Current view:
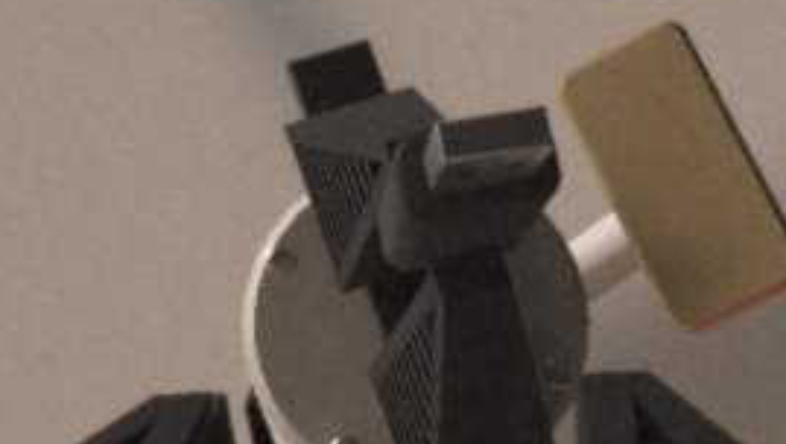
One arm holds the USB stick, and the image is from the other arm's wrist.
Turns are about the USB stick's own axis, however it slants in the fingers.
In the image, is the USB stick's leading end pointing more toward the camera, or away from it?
toward

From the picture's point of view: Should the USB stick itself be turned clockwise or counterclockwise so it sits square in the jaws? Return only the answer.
counterclockwise

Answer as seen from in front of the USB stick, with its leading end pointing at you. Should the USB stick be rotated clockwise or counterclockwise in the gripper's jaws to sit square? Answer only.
counterclockwise

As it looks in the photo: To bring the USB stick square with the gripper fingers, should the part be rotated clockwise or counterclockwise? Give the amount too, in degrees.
8.2° counterclockwise
